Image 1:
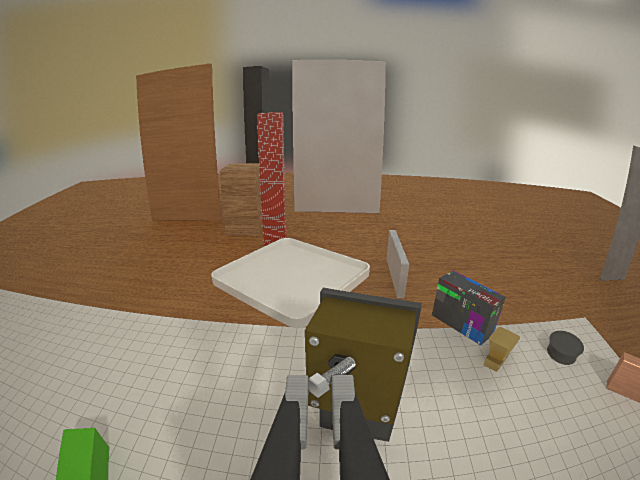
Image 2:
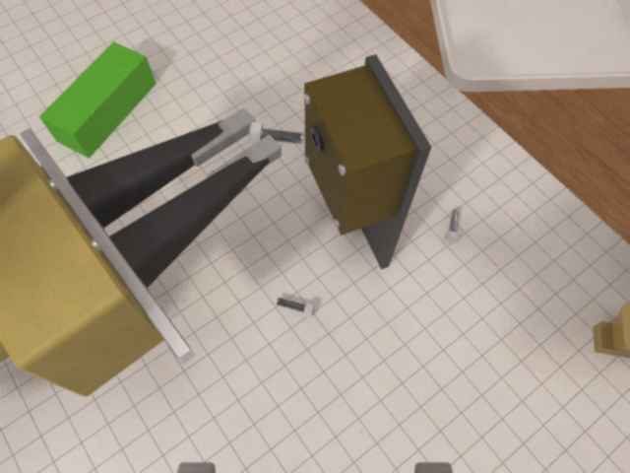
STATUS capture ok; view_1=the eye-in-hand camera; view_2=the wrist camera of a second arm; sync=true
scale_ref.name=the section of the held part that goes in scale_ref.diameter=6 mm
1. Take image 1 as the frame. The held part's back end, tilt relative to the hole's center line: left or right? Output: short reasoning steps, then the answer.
Tip at [351, 361]
20 mm back along its center line: [321, 382]
If it were straight, that would be at [340, 391]
The difference has a component of 21.0 px left
At about 2.23 px/mm, that's 21.0 / 2.23 = 9.4 mm
Its back end leans asin(9.4 / 20) = 28° that way, so its tip points right
So: Left

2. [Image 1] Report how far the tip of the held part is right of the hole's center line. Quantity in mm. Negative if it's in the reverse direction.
4.1

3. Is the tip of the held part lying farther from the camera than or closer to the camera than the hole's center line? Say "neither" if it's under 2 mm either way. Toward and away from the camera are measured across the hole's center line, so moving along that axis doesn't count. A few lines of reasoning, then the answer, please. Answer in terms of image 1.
Image 1: tip at [351, 361], hole at [340, 366]
Image 2: tip at [302, 138], hole at [314, 139]
Let g be the gap along the axis, d the offset away from image 1's camera, and s the offset to the right in image 1
s ≈ 4.1 mm
In image 1 it looks -4.0 mm out along the axis: 0.73 g + 0.68 d - 0.01 s = -4.0
In image 2 it looks 5.2 mm out along the axis: 0.97 g + 0.21 d - 0.09 s = 5.2
Solving: g = 9.1 mm, d = -15.6 mm
So: Closer
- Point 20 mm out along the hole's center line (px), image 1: [329, 393]
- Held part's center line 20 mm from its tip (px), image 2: [261, 133]
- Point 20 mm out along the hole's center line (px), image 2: [277, 151]
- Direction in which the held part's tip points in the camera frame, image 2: [0.99, 0.12, -0.04]
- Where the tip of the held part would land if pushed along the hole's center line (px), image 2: [320, 132]
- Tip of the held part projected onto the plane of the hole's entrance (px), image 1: [355, 349]

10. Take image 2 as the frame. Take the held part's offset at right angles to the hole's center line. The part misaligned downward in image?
No

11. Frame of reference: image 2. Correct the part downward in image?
Yes

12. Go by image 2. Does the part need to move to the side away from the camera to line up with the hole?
Yes

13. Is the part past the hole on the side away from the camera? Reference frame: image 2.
No

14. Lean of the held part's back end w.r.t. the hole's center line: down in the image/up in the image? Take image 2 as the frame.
Up

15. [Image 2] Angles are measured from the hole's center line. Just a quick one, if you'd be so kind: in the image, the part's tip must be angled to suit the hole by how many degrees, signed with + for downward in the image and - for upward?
-23°
